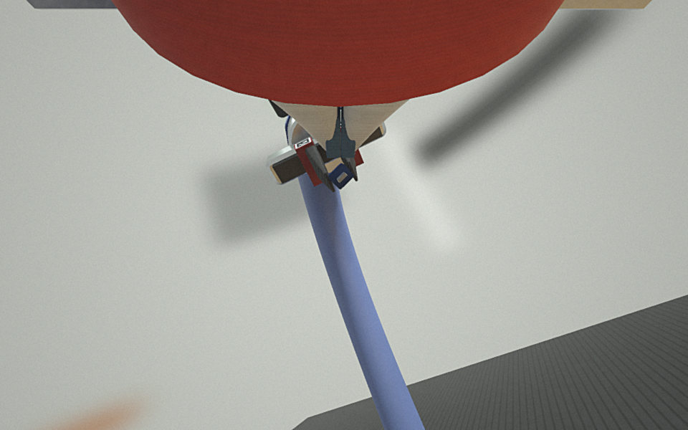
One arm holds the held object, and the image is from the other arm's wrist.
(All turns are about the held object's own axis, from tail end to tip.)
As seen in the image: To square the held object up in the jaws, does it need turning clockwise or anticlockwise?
Clockwise
